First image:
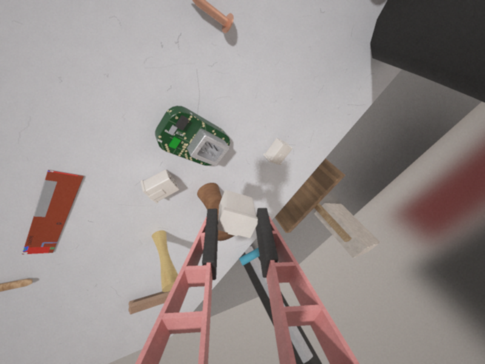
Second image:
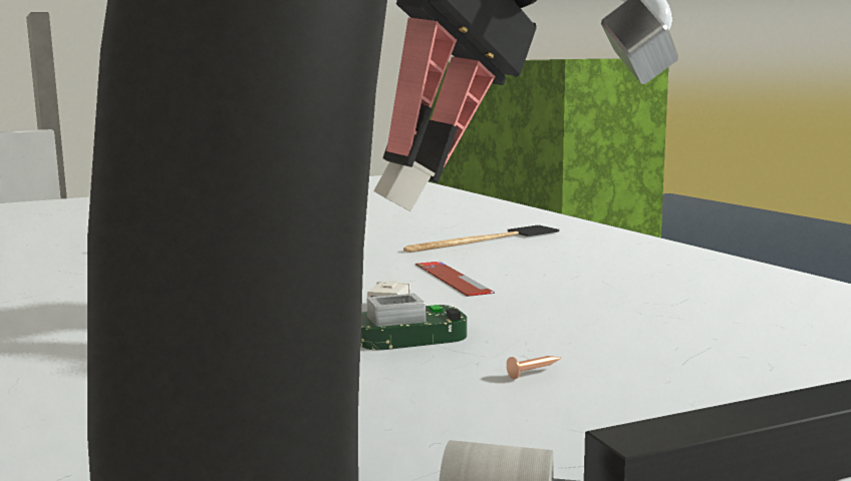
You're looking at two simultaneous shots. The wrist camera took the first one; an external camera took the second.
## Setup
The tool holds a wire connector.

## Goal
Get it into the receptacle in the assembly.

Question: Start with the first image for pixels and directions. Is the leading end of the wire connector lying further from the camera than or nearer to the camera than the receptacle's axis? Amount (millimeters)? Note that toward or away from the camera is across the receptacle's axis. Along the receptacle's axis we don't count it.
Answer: further, 2 mm

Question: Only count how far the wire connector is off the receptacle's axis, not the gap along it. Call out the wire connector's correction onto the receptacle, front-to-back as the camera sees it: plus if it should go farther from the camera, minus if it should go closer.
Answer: -2 mm

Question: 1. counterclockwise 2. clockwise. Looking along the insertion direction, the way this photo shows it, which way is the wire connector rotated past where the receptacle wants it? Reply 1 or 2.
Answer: 1

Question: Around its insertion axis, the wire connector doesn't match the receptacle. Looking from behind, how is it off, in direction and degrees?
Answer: Counter-clockwise by 17°

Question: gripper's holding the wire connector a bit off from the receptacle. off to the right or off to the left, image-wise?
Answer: to the left

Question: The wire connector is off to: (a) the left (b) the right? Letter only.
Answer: a

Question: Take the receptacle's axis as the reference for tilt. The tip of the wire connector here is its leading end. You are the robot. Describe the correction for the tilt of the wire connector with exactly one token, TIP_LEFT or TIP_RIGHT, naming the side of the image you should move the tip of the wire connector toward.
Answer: TIP_LEFT

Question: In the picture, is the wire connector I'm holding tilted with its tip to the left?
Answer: No

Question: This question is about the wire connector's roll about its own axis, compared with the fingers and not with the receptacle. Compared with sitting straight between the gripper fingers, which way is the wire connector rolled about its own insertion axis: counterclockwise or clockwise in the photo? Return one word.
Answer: clockwise

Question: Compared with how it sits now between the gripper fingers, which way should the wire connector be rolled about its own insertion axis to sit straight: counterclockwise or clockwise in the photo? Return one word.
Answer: counterclockwise

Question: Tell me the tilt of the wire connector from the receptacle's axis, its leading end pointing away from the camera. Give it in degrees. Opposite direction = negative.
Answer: 28
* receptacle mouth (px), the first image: [211, 152]
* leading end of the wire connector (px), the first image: [235, 201]
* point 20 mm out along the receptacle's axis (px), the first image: [219, 166]
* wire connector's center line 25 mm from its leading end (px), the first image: [237, 223]
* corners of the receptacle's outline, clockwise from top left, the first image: [206, 140], [224, 149], [215, 162], [196, 154]
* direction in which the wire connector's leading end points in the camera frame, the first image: [-0.07, -0.44, 0.90]
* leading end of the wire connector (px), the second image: [392, 201]
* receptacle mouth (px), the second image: [395, 299]
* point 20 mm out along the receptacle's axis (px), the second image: [395, 266]
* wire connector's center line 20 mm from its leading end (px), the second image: [409, 170]
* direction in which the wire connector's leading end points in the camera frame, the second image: [-0.49, 0.87, 0.04]
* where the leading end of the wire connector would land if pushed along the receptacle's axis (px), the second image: [393, 298]
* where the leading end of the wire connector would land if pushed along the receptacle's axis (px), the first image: [208, 155]
